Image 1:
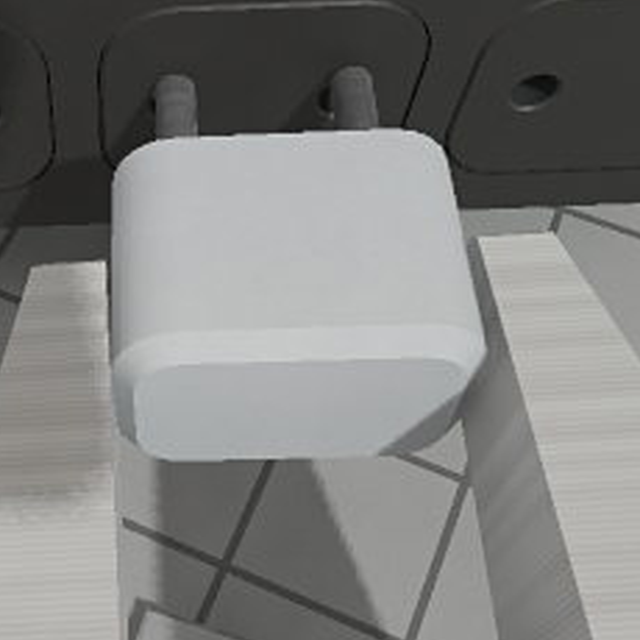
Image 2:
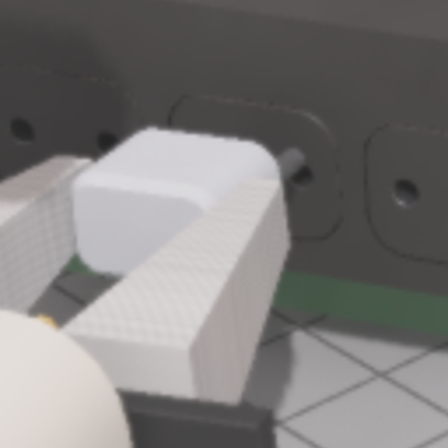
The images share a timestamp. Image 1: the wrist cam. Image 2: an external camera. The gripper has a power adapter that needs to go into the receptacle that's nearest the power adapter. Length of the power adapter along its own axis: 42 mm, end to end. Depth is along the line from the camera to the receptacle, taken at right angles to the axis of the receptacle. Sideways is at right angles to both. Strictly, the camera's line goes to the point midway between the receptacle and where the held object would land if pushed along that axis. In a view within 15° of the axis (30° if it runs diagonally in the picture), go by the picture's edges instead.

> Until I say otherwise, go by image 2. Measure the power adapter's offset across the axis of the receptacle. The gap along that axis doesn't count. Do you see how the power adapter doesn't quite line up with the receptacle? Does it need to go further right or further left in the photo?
It needs to go further right.
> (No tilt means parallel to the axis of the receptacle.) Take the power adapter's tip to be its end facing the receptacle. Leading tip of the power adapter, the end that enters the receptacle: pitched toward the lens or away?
Away
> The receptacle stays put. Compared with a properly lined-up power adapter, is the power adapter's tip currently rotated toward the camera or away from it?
The tip is rotated 2° away from the camera.
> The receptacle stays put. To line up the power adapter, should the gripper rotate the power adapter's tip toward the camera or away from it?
Rotate the tip 2° toward the camera.
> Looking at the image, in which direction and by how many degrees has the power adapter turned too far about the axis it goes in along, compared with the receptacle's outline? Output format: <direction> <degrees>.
counterclockwise 3
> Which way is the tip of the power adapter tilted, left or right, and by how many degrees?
Right, 5 degrees
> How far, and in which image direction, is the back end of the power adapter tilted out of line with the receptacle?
5° to the left
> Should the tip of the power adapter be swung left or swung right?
It should be swung left.
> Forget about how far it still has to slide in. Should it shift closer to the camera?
No
